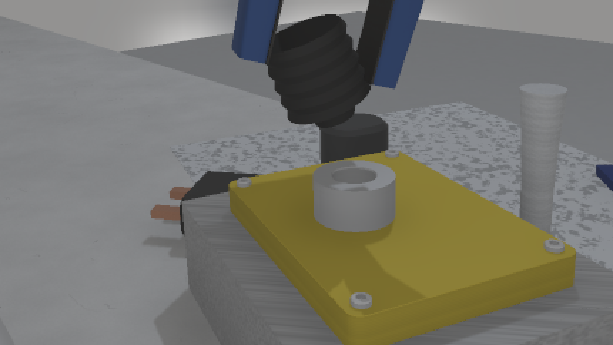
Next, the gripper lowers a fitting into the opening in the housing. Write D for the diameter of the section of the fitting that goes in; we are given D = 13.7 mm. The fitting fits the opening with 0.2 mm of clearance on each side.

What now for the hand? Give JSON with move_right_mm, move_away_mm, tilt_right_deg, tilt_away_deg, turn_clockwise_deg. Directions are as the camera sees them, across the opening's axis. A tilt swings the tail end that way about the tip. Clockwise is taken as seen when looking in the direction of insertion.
{"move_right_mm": 5.7, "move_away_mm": 1.3, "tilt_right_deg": 20, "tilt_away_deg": 8, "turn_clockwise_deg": 0}
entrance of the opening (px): x=353, y=174
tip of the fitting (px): x=335, y=117
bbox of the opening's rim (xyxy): [332, 166, 375, 183]
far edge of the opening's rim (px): x=353, y=166
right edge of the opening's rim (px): x=375, y=174
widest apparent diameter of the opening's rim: 43 px
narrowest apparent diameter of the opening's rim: 16 px
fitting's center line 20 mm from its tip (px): x=312, y=62
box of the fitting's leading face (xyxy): [316, 106, 354, 128]
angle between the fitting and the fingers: 37°
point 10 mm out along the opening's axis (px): x=353, y=145
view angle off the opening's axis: 68°
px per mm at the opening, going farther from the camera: 1.2
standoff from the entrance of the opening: 20 mm
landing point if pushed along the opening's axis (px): x=336, y=176
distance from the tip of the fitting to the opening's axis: 6 mm
